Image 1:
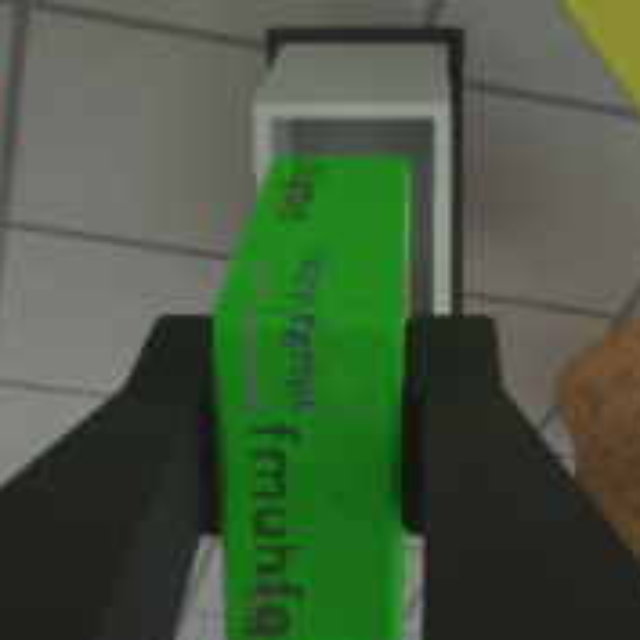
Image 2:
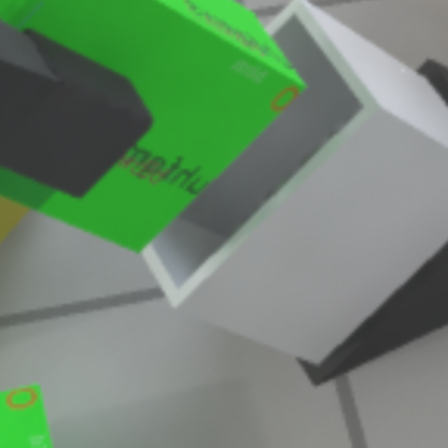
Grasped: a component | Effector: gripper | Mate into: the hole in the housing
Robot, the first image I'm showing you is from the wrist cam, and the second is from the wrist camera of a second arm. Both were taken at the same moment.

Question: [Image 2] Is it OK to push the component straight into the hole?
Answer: Yes. It's lined up and straight, so slide it straight in.
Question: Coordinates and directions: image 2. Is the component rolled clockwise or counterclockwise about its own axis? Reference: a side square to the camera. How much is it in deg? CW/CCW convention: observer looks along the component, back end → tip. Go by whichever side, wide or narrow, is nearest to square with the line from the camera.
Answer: clockwise, 24°
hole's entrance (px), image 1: (354, 262)
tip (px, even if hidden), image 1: (342, 288)
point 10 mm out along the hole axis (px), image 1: (350, 290)
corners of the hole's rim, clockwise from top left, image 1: (269, 117), (434, 117), (434, 399), (277, 399)
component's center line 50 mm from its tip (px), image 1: (309, 493)
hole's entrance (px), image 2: (237, 149)
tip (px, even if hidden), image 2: (199, 133)
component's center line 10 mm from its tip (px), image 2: (156, 111)
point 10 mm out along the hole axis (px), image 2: (195, 128)
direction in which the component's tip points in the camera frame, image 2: [0.55, 0.37, 0.75]
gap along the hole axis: 9.6 mm
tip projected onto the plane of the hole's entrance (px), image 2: (239, 154)
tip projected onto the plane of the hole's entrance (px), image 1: (347, 261)
